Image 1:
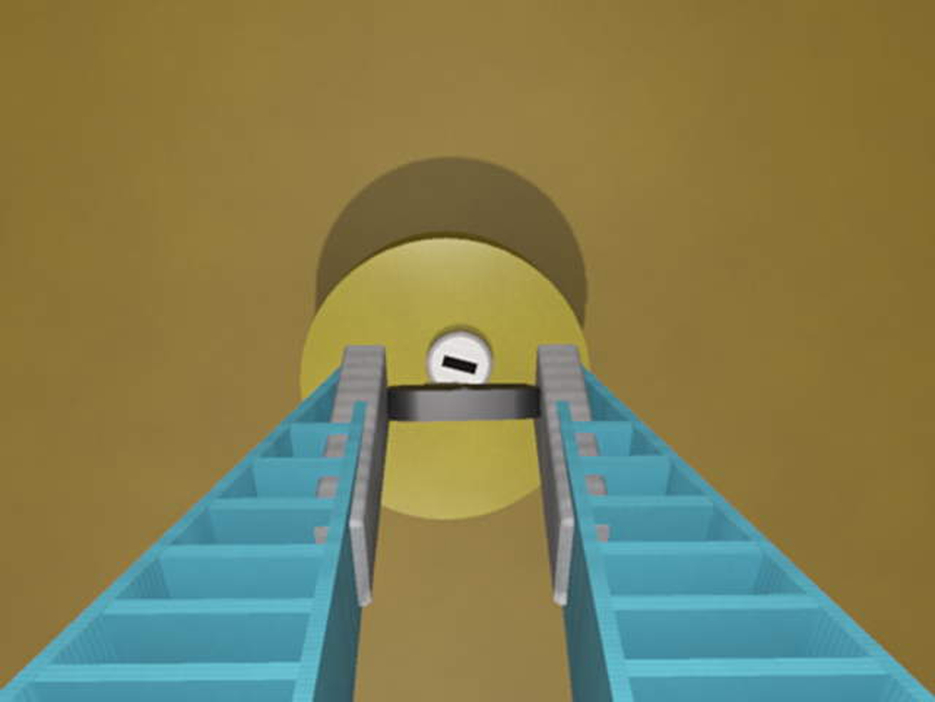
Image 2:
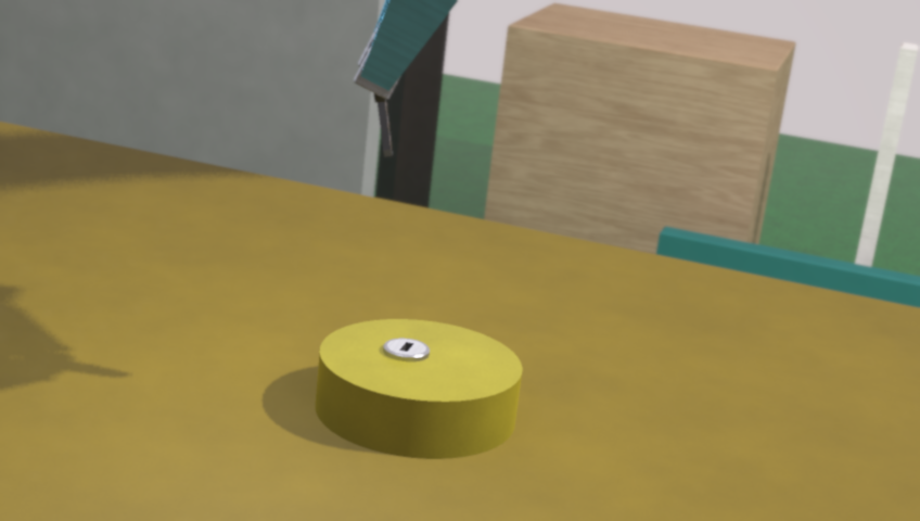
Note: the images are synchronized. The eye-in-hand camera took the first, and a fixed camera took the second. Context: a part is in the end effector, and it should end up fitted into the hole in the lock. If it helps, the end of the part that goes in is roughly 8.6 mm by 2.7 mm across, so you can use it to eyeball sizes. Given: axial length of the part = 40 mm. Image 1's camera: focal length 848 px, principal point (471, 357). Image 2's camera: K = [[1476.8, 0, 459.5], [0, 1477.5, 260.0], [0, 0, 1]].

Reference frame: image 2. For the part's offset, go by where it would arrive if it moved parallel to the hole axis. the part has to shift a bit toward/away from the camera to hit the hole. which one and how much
away, 3.0 mm

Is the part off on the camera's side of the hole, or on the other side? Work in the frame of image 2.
the camera's side
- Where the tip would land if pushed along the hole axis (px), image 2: (369, 346)

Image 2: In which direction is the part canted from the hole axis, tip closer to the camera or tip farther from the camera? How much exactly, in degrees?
Closer, 3 deg

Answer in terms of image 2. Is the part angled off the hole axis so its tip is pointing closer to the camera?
Yes
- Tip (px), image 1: (449, 389)
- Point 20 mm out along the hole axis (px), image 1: (461, 385)
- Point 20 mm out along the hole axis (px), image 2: (412, 297)
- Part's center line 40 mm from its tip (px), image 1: (466, 405)
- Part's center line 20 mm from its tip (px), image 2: (381, 100)
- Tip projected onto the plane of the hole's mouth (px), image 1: (447, 312)
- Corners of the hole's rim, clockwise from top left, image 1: (444, 354), (478, 363), (475, 375), (440, 366)
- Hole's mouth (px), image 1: (459, 364)
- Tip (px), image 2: (388, 155)

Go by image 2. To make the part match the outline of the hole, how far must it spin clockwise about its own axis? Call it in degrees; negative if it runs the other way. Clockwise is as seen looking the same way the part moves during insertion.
16
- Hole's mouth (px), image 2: (406, 346)

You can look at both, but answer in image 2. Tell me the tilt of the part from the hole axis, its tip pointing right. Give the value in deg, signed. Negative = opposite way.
12
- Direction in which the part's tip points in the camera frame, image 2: [0.11, 0.95, 0.28]

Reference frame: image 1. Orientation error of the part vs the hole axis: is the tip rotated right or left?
Left

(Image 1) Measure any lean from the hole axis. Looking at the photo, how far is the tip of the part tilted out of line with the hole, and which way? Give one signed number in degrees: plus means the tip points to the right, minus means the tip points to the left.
-3°

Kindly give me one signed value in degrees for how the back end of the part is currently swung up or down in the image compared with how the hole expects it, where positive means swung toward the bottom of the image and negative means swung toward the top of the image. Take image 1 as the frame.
-12°

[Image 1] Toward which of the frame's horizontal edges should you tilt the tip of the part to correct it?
Toward the top edge
